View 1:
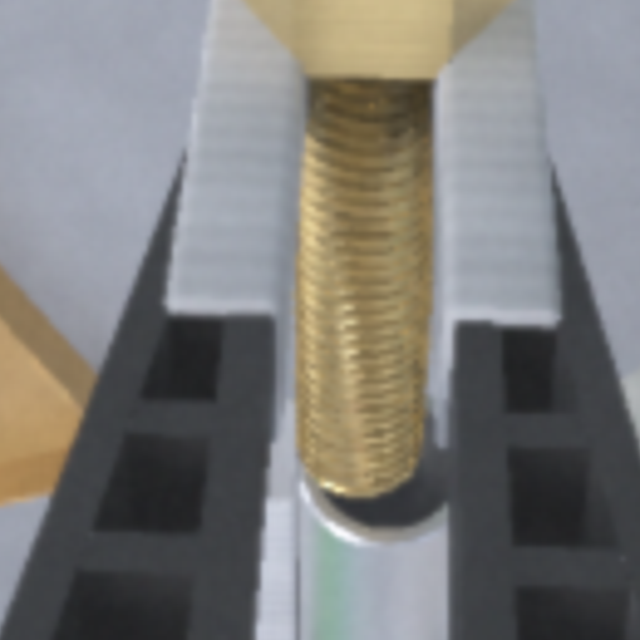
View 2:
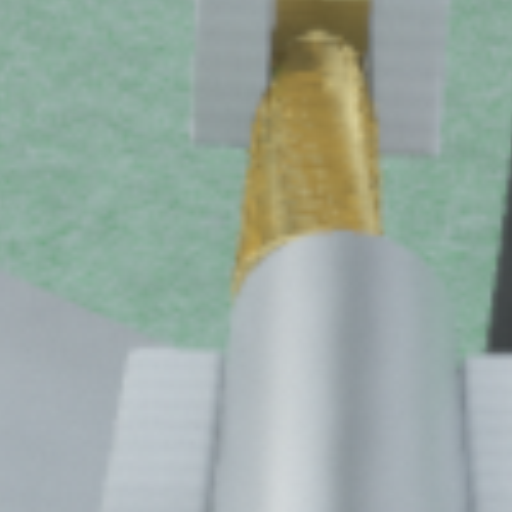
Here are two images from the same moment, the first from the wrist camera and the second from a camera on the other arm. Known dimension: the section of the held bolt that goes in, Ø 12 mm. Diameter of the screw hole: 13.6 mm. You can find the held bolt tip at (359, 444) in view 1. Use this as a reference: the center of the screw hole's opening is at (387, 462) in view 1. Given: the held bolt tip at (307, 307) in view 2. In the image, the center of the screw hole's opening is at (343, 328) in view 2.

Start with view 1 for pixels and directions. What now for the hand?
Tilt the held bolt's back end 7.7° toward the viewer, pivoting on its tip. Shift the held bolt 2.7 mm to the right. Then slide it straight in.
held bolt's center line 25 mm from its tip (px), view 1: (364, 272)
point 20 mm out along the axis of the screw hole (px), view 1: (393, 357)
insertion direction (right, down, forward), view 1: [-0.01, 0.60, 0.80]
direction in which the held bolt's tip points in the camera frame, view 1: [-0.02, 0.70, 0.72]
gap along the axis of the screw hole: 3.3 mm
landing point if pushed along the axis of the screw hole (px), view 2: (306, 328)
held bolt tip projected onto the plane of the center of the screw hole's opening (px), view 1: (358, 460)
